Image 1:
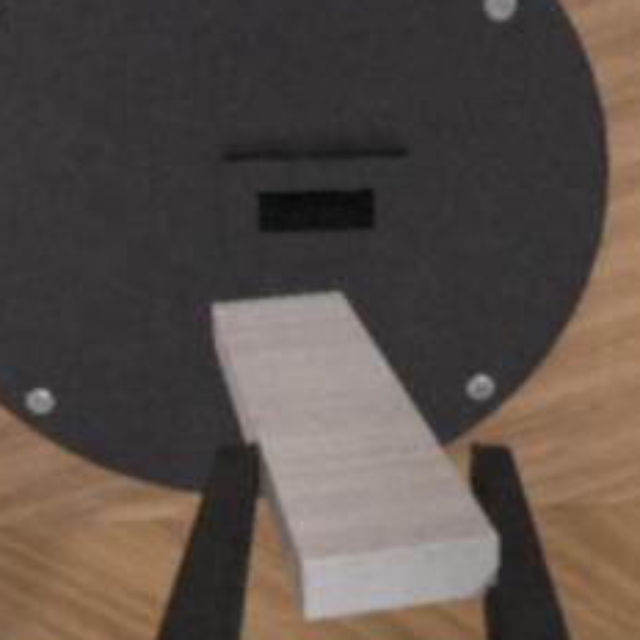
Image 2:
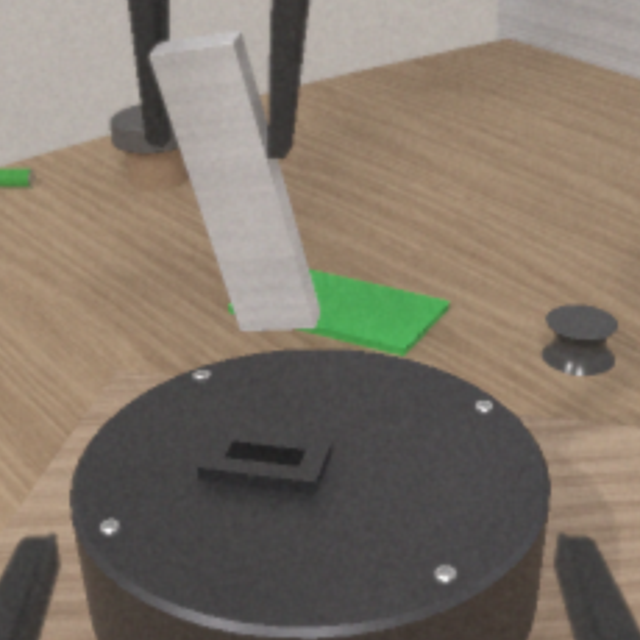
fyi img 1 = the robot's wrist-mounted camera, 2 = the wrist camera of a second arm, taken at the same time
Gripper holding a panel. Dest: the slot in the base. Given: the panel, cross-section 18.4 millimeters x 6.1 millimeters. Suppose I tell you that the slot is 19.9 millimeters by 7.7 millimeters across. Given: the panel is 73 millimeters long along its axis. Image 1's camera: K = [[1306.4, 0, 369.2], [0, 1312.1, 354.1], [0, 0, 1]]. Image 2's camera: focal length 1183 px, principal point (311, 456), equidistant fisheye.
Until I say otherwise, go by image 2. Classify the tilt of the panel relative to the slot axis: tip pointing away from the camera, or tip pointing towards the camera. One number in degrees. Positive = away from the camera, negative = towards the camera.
+7
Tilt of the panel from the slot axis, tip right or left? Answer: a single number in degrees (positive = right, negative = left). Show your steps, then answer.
Tip at (280, 322)
50 mm back along its center line: (224, 138)
If it were straight, that would be at (272, 120)
The difference has a component of 48.3 px left
At about 4.68 px/mm, that's 48.3 / 4.68 = 10.3 mm
Its back end leans asin(10.3 / 50) = 12° that way, so its tip points right
Final answer: +12
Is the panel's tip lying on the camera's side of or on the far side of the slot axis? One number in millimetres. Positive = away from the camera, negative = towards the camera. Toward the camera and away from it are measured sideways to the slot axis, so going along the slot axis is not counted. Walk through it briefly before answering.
Image 2: tip at (280, 322), slot at (265, 453)
Image 1: tip at (277, 318), slot at (316, 211)
Let g be the gap along the axis, d the offset away from image 2's camera, and s the offset to the right in image 2
s ≈ 5.4 mm
In image 2 it looks 30.7 mm out along the axis: 0.82 g + 0.57 d - 0.01 s = 30.7
In image 1 it looks 14.7 mm out along the axis: 0.43 g + 0.87 d + 0.24 s = 14.7
Solving: g = 40.8 mm, d = -4.8 mm
Final answer: -4.8
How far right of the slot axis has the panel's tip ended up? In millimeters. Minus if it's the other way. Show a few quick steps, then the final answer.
Tip at (280, 322), slot at (265, 453)
Gap along the axis ≈ 40.4 mm
Pushed straight in, it lands at (287, 462)
Its miss has a component of 21.3 px right
Scale that way ≈ 3.91 px/mm
Offset = 21.3 / 3.91 = 5.4 mm
Final answer: +5.4
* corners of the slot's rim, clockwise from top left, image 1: (256, 191), (375, 188), (375, 230), (258, 233)
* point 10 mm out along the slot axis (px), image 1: (318, 237)
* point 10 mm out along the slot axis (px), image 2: (263, 421)
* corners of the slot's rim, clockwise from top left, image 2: (232, 440), (306, 449), (299, 466), (223, 457)
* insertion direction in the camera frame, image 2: [0.03, 0.82, 0.57]
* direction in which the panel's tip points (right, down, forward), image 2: [0.22, 0.71, 0.66]
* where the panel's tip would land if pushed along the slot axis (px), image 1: (277, 197)
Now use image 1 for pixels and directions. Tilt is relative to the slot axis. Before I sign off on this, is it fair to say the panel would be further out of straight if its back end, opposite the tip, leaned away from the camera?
No
